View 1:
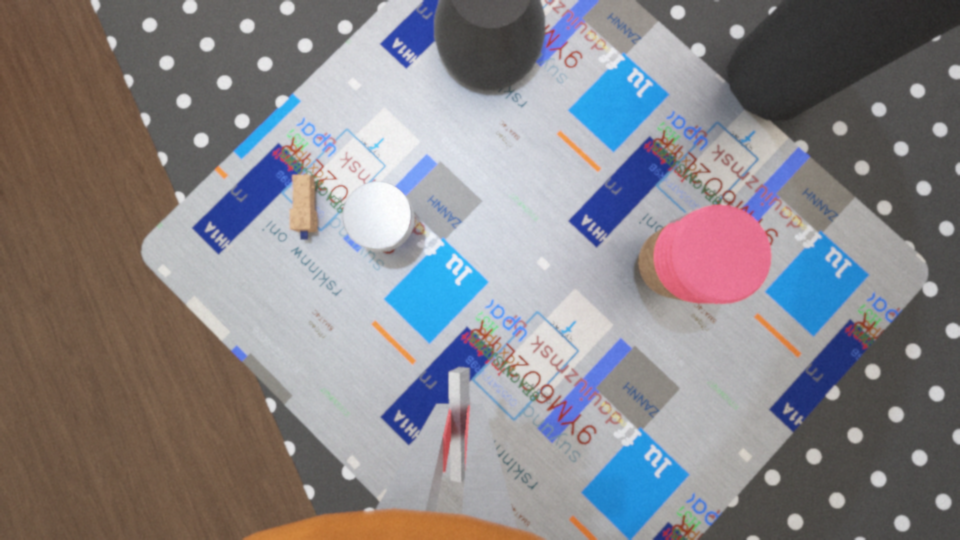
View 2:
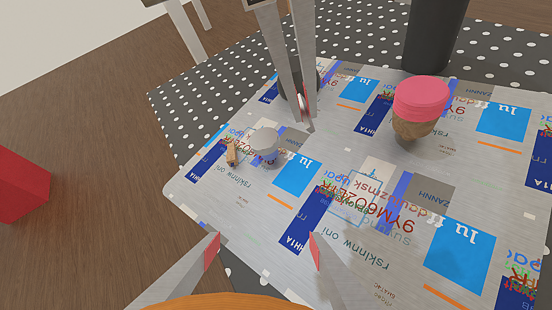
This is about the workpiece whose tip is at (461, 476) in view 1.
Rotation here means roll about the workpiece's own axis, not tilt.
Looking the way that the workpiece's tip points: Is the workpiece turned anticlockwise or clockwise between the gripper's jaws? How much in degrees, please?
25° clockwise
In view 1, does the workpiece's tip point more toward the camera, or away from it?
away
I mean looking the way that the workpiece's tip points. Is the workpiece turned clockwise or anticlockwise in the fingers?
clockwise
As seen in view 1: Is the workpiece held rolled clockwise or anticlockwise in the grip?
clockwise
